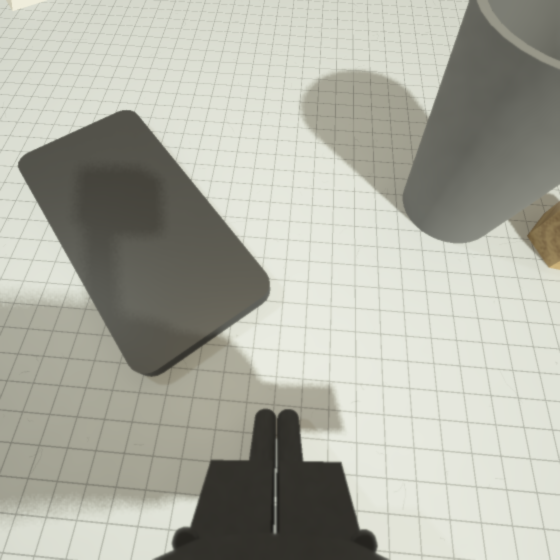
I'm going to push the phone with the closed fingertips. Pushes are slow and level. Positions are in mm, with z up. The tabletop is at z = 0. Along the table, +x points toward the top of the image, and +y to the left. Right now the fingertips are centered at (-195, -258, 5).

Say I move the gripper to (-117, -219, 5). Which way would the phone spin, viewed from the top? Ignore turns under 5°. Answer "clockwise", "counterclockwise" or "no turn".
counterclockwise

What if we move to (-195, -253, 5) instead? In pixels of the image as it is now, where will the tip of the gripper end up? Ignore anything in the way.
(265, 422)
